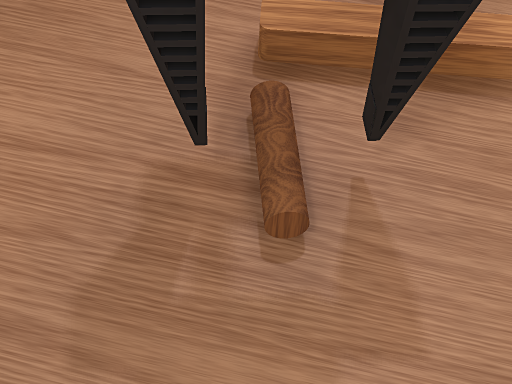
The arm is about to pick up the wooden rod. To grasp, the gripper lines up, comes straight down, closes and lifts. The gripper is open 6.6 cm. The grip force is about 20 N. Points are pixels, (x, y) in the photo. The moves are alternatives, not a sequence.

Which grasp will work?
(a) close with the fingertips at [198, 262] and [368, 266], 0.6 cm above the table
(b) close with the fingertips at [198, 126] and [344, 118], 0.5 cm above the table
(b)

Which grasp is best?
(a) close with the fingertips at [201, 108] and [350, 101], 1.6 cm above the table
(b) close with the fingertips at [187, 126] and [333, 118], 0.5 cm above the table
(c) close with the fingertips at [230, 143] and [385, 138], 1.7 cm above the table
(b)

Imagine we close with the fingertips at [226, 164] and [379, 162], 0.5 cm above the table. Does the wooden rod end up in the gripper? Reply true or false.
true

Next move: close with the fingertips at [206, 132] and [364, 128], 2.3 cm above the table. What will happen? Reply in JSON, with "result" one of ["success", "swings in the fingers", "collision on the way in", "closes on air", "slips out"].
{"result": "closes on air"}

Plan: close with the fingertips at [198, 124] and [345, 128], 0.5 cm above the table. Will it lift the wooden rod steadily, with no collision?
Yes.

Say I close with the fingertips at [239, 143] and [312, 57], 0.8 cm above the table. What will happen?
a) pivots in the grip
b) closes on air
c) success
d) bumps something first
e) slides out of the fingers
d
